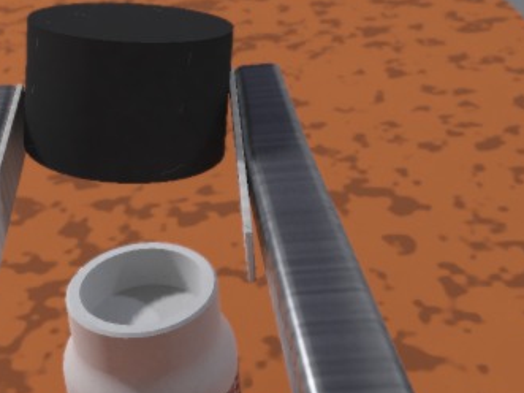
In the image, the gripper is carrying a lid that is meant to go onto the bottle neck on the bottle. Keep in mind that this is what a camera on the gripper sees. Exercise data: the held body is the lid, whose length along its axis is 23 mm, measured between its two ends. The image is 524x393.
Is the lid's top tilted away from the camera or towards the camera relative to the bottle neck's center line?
Away

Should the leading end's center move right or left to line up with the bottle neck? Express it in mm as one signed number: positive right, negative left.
-0.2

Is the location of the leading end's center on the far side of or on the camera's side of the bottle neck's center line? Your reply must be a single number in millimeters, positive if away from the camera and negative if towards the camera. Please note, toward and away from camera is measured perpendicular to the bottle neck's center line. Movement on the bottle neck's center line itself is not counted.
-3.8

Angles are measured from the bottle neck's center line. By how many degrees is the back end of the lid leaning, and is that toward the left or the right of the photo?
9°, toward the right.

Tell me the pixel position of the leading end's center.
(125,146)

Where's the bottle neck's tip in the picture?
(141,284)

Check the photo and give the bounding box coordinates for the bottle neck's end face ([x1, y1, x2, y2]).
[68, 242, 213, 332]

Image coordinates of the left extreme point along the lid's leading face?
(24,144)

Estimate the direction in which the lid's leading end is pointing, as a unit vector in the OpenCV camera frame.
[-0.06, 0.98, 0.19]

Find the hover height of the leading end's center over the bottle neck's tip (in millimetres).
31.6

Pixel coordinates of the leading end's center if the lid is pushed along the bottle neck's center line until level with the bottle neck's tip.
(143,295)
